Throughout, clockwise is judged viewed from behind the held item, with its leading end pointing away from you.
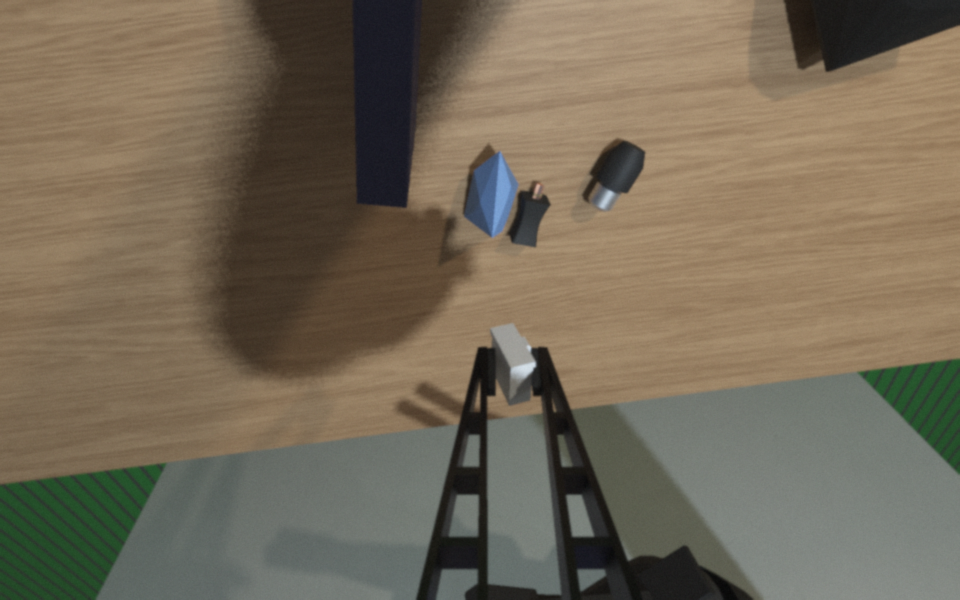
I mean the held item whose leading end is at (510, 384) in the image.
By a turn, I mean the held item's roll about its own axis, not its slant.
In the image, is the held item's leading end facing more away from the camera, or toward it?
away
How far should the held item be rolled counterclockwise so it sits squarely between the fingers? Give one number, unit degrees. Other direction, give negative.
-19
